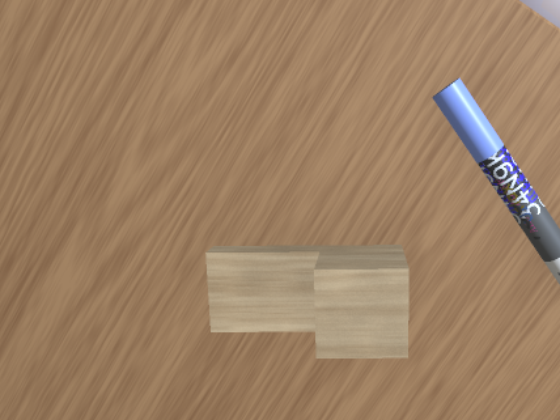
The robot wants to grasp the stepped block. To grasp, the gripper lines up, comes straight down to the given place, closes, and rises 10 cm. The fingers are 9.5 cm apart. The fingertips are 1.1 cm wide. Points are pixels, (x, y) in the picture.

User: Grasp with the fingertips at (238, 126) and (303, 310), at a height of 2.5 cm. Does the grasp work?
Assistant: No
